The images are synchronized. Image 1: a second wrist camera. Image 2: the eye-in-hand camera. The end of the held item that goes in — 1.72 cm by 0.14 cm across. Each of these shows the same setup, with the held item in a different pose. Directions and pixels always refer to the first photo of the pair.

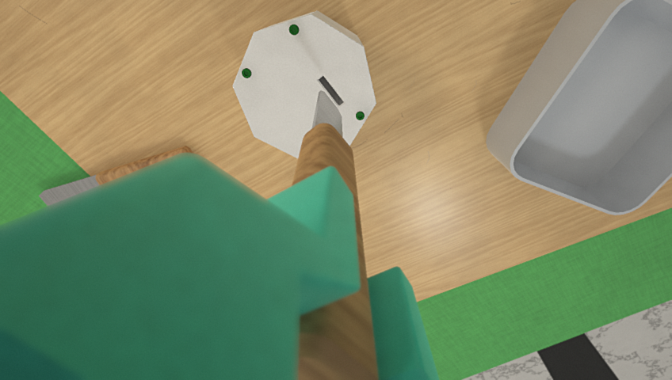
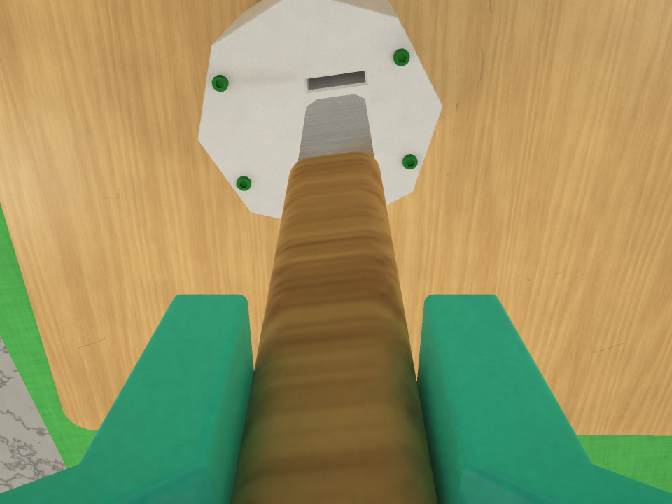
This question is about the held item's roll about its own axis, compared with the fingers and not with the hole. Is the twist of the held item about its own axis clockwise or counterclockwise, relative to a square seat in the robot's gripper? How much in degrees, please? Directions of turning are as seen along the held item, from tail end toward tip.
8.0° counterclockwise

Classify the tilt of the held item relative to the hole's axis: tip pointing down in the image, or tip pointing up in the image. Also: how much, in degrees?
0.1° up

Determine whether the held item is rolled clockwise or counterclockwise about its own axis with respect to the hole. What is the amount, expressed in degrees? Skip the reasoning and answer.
0.0°

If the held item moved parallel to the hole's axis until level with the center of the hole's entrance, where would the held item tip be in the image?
(331, 91)

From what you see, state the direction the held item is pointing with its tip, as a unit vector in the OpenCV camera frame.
[0.00, -0.50, 0.87]

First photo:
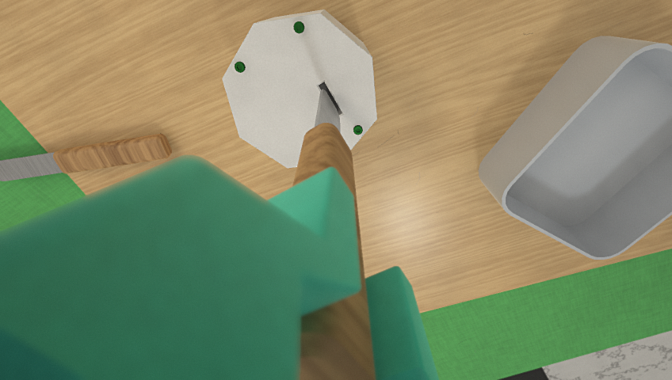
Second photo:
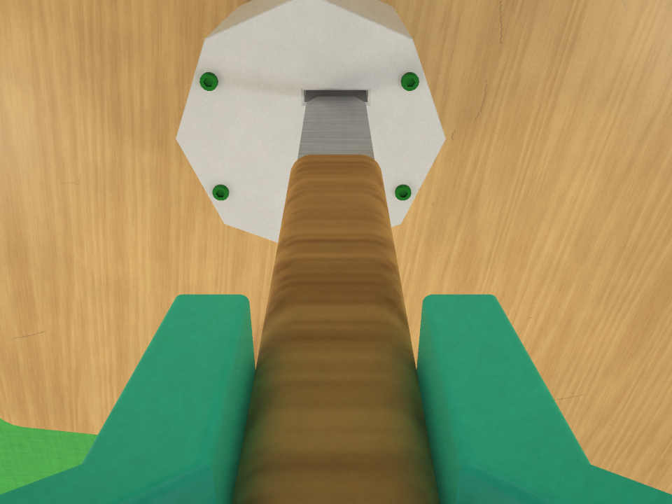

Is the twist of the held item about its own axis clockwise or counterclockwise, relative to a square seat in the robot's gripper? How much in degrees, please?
0.0°

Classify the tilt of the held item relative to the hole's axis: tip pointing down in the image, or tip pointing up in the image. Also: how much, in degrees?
0.0°

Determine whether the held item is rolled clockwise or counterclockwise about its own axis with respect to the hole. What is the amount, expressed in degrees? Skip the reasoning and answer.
0.0°

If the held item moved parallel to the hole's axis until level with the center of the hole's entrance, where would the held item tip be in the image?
(330, 99)

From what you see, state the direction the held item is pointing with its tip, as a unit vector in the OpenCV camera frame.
[0.00, -0.50, 0.87]

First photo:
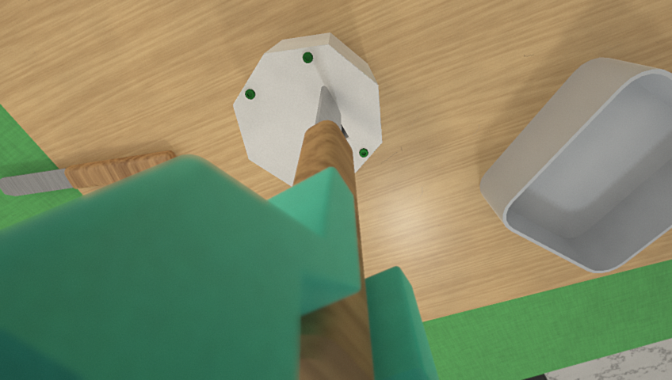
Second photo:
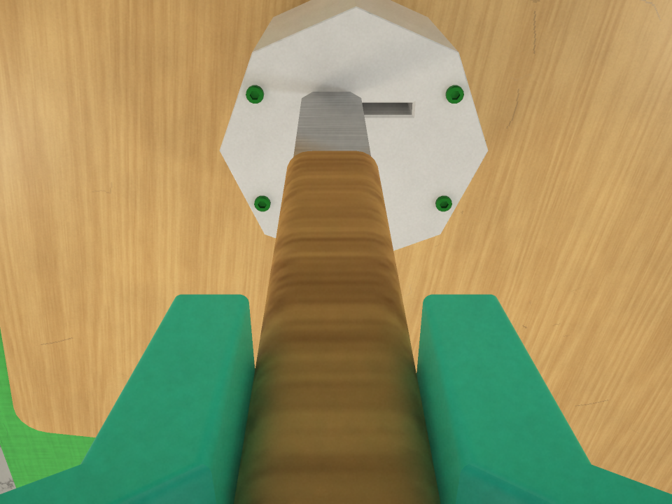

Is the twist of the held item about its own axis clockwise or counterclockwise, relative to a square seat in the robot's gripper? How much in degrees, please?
0.0°

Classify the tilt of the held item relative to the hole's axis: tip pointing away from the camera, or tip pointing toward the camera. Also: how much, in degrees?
0.9° toward

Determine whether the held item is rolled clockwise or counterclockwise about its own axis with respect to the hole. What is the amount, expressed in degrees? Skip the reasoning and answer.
0.0°

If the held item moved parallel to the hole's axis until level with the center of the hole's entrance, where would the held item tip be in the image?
(331, 96)

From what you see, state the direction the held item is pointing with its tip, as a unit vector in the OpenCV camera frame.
[0.00, -0.51, 0.86]

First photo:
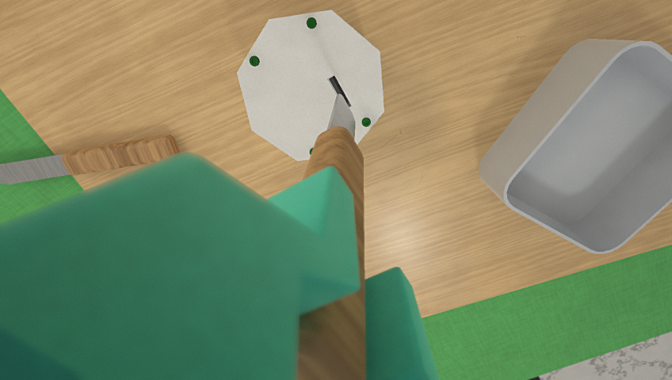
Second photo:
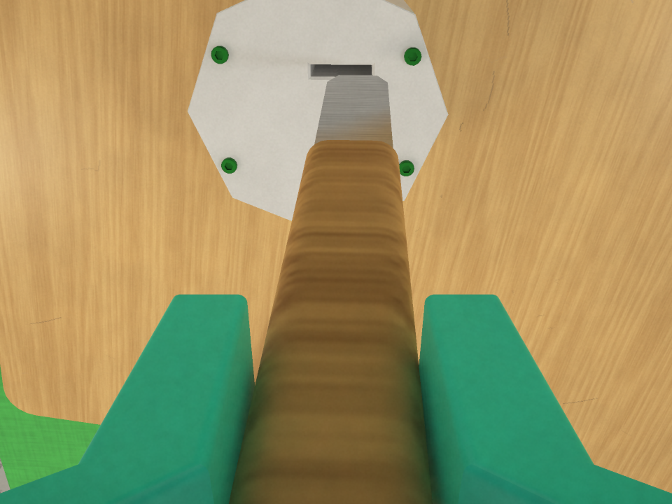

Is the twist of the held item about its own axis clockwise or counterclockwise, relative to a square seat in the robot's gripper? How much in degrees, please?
0.2° counterclockwise

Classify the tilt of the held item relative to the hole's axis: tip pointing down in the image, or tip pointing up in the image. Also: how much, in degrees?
2.7° up

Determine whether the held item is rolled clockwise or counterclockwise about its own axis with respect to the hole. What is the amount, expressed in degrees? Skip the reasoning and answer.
0.0°

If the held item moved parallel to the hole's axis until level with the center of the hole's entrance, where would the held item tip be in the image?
(345, 100)

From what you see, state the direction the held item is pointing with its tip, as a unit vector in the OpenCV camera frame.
[0.07, -0.48, 0.87]

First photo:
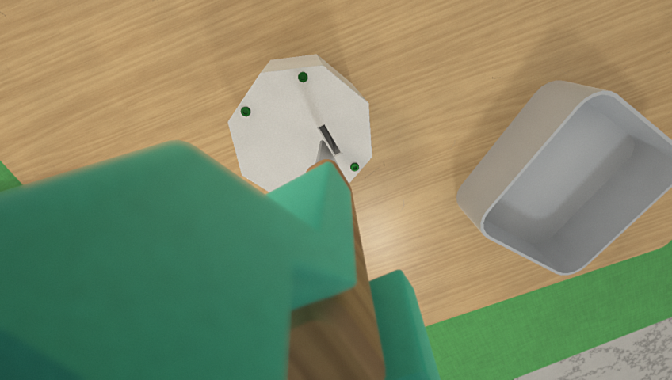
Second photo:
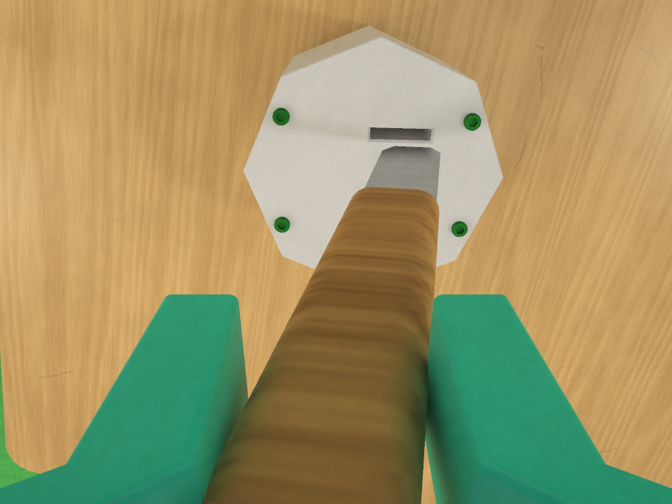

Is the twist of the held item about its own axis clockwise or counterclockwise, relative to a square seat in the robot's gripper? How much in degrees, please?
0.0°

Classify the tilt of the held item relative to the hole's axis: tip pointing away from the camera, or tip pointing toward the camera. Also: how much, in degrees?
10.2° away

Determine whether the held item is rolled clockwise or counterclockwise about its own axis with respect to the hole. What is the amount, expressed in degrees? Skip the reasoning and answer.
1.6° counterclockwise

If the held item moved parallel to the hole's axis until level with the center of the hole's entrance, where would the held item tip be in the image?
(328, 147)

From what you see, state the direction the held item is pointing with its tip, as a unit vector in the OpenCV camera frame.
[-0.01, -0.30, 0.95]
